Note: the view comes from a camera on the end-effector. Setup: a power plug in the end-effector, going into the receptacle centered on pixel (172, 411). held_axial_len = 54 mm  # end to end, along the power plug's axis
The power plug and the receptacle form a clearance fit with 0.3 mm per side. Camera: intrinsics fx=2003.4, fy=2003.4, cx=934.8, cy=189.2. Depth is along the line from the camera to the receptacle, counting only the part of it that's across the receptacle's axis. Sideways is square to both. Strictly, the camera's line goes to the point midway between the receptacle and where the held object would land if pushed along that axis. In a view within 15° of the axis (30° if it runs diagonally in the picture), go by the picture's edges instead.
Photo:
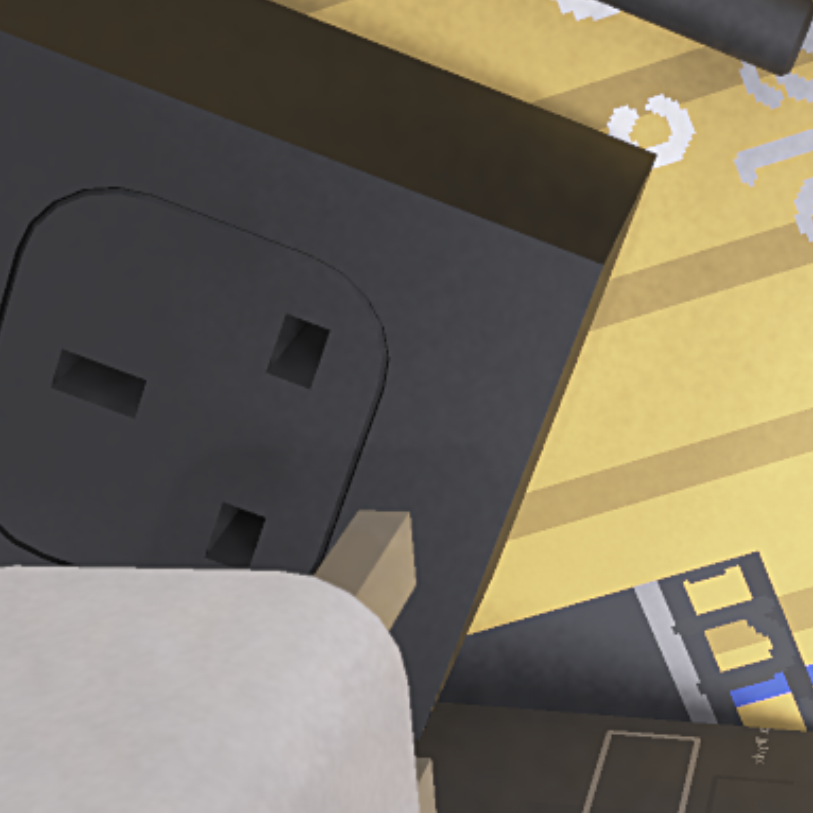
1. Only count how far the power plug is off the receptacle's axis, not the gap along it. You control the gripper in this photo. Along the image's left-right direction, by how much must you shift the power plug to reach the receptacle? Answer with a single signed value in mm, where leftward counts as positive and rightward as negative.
+20.7 mm

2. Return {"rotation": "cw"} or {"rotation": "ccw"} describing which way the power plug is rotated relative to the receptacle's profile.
{"rotation": "ccw"}

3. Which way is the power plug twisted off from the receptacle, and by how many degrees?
Counterclockwise, 23°

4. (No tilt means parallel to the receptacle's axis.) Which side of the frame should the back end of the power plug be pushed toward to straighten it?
Right
